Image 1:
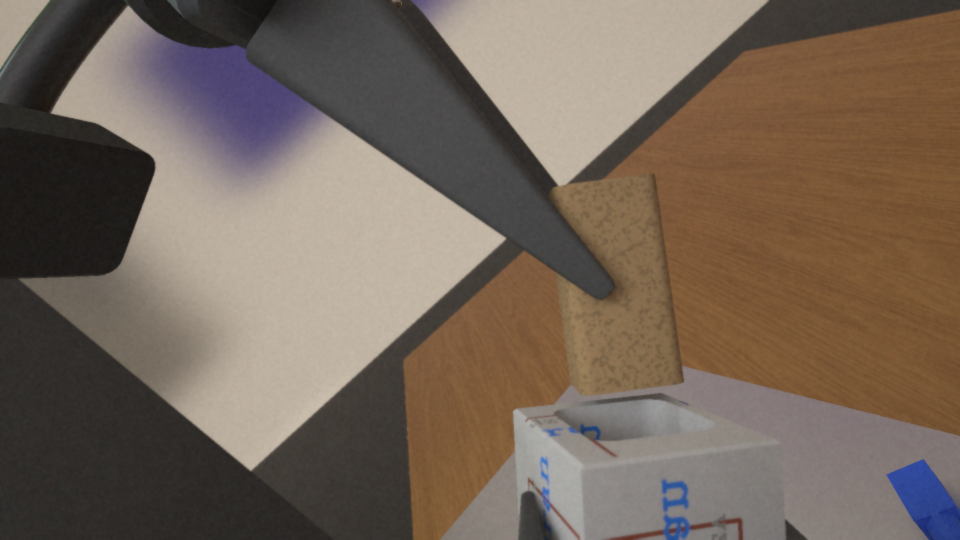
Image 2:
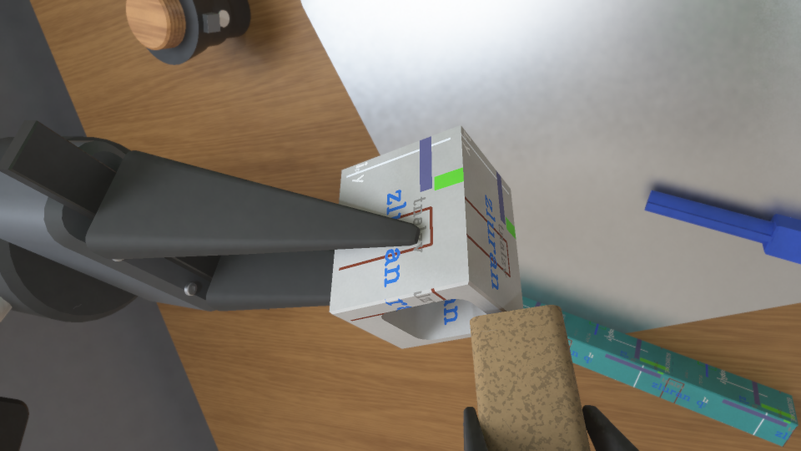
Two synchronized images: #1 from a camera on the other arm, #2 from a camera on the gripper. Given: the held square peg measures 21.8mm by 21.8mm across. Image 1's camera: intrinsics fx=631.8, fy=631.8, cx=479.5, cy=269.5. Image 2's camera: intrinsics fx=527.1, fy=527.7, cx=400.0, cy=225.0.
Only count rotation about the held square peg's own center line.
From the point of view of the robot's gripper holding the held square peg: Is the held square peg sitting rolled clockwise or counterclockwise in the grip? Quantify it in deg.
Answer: counterclockwise, 19 deg

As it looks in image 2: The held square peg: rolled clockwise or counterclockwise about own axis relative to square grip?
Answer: counterclockwise

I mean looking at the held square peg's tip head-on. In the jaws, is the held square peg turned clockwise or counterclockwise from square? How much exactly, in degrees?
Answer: clockwise, 19 deg
